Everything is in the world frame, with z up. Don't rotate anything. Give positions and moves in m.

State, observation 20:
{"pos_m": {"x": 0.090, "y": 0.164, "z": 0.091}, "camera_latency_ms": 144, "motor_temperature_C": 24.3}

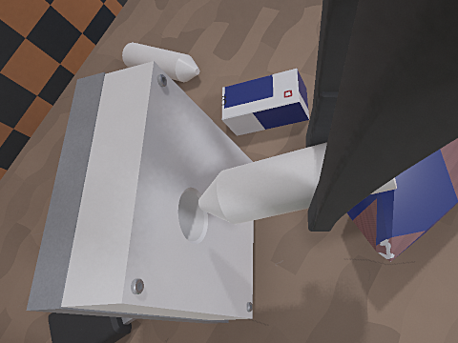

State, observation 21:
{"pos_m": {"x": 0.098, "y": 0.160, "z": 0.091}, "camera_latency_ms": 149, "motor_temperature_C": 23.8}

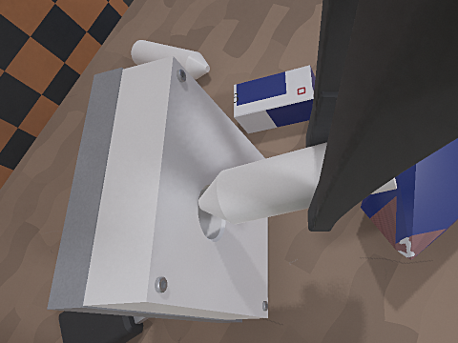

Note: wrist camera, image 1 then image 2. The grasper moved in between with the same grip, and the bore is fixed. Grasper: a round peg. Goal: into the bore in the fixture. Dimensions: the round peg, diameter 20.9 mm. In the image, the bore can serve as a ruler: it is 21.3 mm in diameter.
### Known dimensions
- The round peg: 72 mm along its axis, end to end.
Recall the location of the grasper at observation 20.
{"x": 0.090, "y": 0.164, "z": 0.091}
